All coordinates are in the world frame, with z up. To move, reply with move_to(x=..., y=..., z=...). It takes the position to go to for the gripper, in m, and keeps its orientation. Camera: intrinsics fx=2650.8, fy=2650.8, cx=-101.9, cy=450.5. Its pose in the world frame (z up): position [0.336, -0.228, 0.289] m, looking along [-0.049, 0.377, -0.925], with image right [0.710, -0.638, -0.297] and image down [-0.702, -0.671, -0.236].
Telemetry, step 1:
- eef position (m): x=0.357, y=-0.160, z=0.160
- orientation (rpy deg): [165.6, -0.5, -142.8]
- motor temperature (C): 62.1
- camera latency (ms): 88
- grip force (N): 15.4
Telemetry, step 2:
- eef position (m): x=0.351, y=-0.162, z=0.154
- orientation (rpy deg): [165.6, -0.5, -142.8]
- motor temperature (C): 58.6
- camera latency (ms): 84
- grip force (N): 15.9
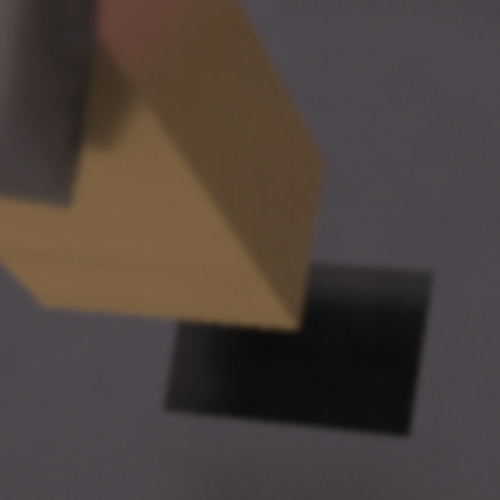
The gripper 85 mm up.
move_to(x=0.351, y=-0.162, z=0.239)
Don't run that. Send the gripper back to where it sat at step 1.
move_to(x=0.357, y=-0.160, z=0.160)
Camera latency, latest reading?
84 ms
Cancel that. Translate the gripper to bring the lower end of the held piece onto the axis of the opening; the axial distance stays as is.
move_to(x=0.353, y=-0.165, z=0.154)
